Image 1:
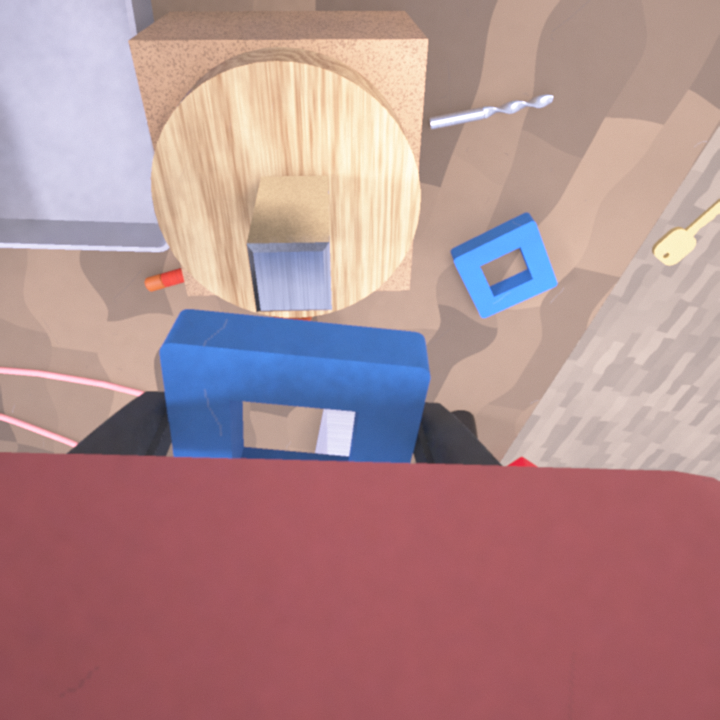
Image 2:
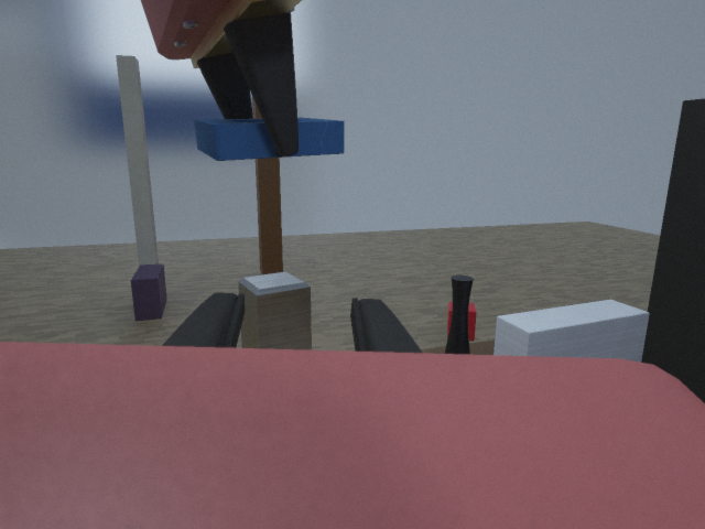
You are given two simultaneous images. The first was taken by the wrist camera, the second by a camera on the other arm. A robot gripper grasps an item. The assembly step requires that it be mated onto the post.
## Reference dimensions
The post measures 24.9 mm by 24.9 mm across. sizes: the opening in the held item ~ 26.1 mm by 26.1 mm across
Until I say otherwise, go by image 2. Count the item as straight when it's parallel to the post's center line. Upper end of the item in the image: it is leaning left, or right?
left
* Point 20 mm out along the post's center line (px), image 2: [271, 236]
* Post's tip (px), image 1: [291, 281]

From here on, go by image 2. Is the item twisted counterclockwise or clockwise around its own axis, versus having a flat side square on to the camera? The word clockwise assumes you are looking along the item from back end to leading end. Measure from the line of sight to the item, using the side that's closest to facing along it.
Counterclockwise
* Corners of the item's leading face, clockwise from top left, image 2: [196, 149], [303, 144], [346, 153], [216, 161]
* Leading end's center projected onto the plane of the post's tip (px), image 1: [304, 284]
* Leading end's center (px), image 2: [267, 151]
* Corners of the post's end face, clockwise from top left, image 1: [253, 252], [323, 251], [325, 308], [261, 310]

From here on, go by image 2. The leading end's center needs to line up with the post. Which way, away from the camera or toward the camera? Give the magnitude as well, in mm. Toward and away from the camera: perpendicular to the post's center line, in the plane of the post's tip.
Toward, 4 mm

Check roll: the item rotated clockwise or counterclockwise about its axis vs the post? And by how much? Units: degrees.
Clockwise, 6°

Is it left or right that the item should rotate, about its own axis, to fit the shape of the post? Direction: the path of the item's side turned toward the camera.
Right
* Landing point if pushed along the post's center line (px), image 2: [272, 277]
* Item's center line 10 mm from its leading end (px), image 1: [293, 442]

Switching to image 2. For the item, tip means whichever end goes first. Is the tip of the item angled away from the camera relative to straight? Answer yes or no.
yes

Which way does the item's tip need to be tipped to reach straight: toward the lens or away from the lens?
Toward the lens, by 5°.
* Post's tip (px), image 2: [273, 279]
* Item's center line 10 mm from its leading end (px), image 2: [265, 127]
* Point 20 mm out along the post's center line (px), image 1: [288, 319]
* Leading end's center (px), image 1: [298, 412]
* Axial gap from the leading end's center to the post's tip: 57 mm

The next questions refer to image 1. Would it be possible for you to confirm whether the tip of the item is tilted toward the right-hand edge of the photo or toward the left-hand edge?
It is tilted toward the right-hand edge.

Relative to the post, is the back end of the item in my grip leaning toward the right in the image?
No
